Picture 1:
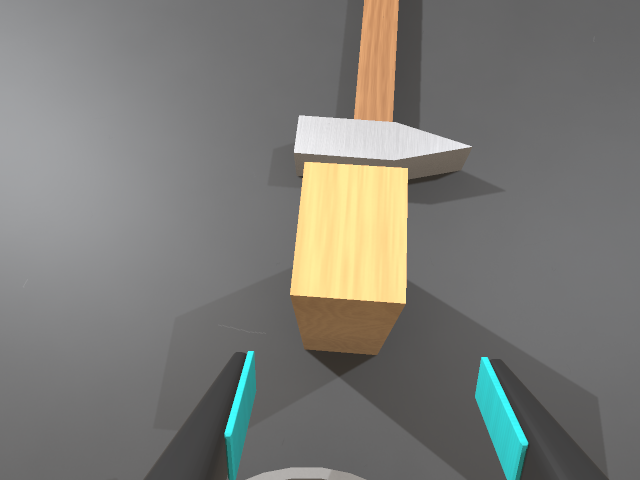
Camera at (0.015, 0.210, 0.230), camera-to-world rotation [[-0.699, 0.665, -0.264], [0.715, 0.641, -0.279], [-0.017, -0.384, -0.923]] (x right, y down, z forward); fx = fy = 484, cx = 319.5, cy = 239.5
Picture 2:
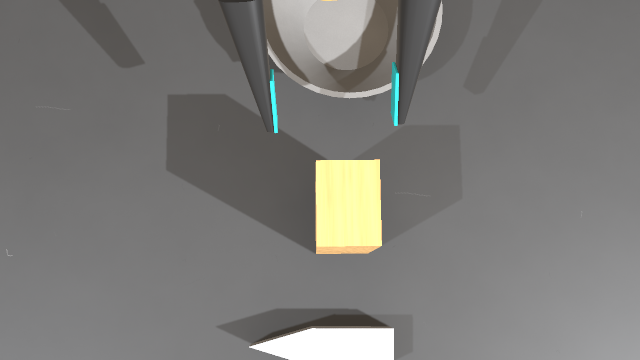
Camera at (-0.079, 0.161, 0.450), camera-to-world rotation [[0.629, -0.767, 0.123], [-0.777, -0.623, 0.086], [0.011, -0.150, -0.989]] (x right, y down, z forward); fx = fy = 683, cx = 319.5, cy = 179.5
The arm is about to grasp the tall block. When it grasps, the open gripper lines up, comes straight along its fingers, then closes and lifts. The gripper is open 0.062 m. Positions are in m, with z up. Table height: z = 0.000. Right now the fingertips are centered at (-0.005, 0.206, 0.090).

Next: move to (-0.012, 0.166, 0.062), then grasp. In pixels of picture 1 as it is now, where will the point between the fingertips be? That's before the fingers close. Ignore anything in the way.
(290, 290)

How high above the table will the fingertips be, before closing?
0.062 m

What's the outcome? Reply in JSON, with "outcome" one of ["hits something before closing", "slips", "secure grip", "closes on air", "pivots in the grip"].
{"outcome": "hits something before closing"}

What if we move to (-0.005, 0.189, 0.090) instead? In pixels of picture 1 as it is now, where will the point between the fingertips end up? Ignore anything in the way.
(322, 332)

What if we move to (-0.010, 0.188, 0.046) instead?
(330, 347)
